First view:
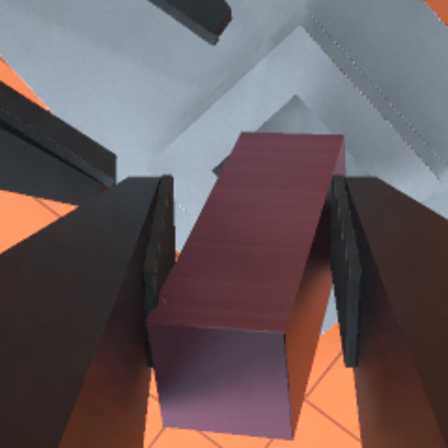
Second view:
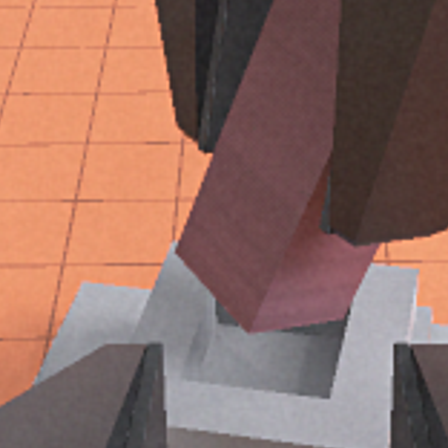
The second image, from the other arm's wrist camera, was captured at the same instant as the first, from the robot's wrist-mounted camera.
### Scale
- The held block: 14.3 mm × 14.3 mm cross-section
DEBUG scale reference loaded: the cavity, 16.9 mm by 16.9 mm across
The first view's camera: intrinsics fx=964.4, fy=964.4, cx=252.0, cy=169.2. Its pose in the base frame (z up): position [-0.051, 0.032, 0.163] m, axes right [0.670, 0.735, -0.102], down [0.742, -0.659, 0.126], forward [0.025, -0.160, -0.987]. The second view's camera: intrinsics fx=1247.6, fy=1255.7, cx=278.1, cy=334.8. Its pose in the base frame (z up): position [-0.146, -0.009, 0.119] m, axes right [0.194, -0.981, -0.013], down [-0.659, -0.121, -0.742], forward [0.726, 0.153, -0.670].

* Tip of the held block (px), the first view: (295, 178)
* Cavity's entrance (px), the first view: (292, 175)
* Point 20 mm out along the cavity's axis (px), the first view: (282, 196)
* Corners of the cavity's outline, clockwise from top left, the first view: (211, 170), (296, 93), (374, 180), (288, 255)
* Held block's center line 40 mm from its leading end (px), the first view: (225, 368)
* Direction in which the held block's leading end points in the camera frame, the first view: [0.22, -0.49, 0.85]
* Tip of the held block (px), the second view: (258, 286)
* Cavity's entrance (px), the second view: (268, 338)
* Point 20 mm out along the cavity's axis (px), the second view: (265, 193)
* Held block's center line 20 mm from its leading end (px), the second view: (328, 131)
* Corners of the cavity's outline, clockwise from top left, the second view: (213, 282), (353, 299), (329, 399), (178, 379)
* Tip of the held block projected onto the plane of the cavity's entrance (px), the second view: (260, 335)
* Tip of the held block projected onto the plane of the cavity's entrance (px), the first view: (298, 171)
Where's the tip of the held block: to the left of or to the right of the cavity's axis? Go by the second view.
Left
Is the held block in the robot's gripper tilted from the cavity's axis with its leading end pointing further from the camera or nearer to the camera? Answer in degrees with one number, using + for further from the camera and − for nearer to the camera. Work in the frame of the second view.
-6.9
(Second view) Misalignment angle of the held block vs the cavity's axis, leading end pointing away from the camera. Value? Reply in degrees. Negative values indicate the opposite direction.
-6.9
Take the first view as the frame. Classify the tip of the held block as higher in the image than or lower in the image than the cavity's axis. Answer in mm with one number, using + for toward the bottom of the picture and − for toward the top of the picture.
-0.5
